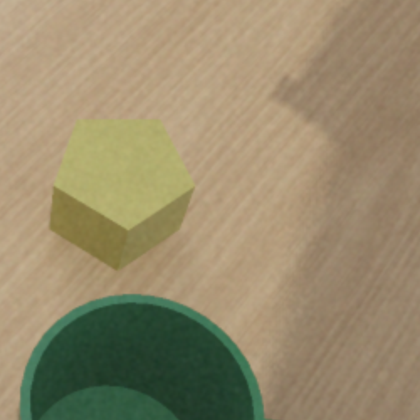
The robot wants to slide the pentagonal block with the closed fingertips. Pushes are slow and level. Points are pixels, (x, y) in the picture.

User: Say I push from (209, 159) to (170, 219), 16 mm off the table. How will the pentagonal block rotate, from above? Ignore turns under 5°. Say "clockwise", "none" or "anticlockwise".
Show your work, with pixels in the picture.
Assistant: In the picture, it goes mostly down.
The center of mass is at (117, 190). Projected to the push's height, it's at (116, 194).
The push's line passes right of the center of mass.
Pushing down, right of the center of mass, turns it clockwise.
Answer: clockwise
